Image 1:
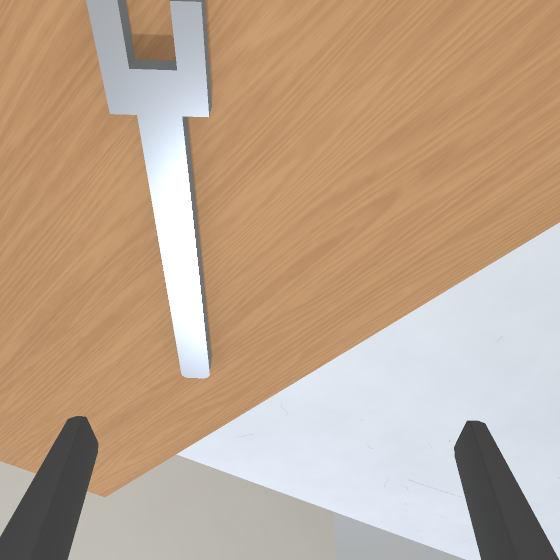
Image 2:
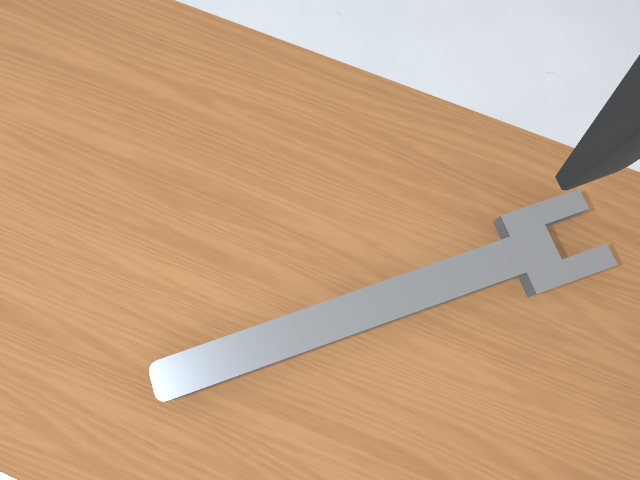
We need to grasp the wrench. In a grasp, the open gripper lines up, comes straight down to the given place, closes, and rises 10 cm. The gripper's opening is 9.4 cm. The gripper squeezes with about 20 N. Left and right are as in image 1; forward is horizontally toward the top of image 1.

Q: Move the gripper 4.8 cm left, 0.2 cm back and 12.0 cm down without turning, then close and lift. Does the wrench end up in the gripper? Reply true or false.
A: true

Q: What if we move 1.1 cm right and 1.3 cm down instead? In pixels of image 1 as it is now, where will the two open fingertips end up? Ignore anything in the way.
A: (147, 388) and (489, 392)

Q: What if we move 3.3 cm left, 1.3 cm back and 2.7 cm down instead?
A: (23, 374) and (322, 377)

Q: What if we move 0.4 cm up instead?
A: (88, 444) and (464, 448)
